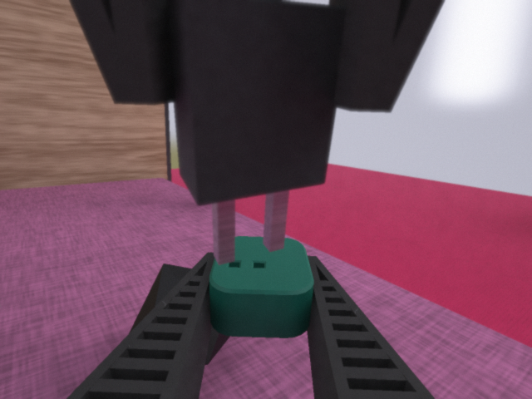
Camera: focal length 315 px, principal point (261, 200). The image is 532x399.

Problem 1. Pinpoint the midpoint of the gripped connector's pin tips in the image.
(249, 251)
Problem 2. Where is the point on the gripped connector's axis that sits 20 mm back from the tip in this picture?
(253, 117)
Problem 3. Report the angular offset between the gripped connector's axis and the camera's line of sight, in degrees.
53
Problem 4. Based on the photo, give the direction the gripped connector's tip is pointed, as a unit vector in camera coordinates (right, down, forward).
[-0.04, 0.88, 0.47]
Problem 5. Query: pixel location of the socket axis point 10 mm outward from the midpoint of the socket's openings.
(246, 235)
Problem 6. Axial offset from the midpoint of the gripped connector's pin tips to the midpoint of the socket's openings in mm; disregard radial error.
30.2 mm
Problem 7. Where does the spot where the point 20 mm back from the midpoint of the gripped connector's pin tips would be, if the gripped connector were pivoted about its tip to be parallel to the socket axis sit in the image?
(252, 113)
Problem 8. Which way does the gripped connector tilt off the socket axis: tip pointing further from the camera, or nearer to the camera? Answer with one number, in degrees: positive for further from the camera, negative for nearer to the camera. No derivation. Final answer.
9
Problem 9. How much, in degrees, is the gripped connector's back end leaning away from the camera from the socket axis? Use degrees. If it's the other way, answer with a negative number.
-9
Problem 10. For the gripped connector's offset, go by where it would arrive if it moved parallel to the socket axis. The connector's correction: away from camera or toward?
Away from the camera.
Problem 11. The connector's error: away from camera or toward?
Toward the camera.
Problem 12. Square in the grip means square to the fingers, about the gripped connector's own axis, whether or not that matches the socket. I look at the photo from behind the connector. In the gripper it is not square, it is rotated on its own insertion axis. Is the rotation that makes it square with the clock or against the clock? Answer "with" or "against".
with
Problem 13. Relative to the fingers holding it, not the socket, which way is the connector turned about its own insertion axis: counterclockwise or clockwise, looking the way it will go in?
Counterclockwise
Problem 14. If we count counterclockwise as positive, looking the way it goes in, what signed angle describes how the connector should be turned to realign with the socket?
-26°
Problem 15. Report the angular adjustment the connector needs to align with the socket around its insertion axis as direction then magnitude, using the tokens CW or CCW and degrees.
CW 26
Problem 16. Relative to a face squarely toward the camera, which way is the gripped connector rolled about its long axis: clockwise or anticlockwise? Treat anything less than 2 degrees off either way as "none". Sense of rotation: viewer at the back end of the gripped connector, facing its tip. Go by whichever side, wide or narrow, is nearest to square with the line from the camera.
anticlockwise
